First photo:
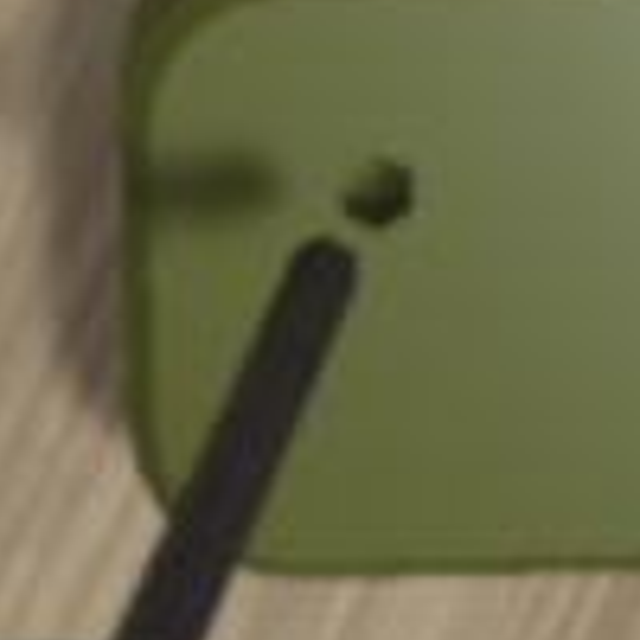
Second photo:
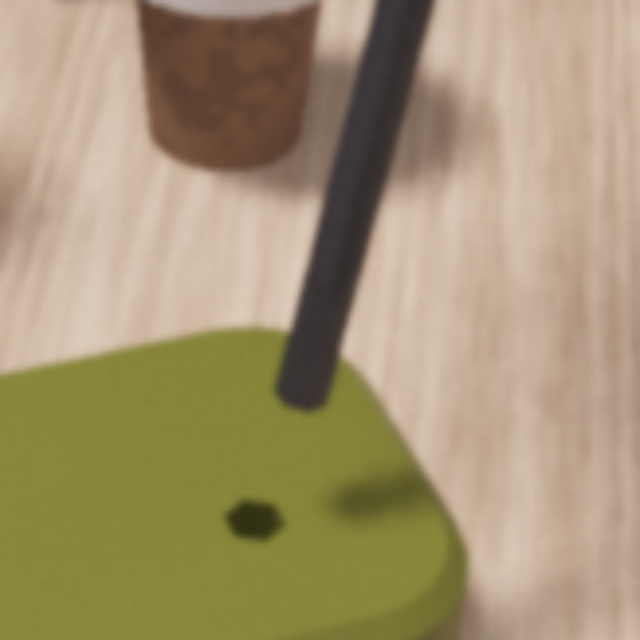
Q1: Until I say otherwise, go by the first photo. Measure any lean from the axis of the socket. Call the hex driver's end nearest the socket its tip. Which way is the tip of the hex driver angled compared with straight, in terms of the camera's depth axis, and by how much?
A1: Toward the camera, 8°
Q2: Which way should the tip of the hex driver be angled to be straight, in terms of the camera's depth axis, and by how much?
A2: Away from the camera, 8°
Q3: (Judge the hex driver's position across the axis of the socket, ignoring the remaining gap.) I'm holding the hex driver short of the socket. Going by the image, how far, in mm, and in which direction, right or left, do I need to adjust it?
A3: 3.5 mm, right
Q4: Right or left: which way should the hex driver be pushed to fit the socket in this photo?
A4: It should be pushed to the right.
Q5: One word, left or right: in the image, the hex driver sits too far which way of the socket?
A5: left
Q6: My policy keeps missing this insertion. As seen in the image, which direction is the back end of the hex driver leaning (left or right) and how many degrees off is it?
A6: Left, 17 degrees
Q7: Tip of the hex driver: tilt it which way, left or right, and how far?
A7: 17° to the left
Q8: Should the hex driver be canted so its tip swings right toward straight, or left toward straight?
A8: Left
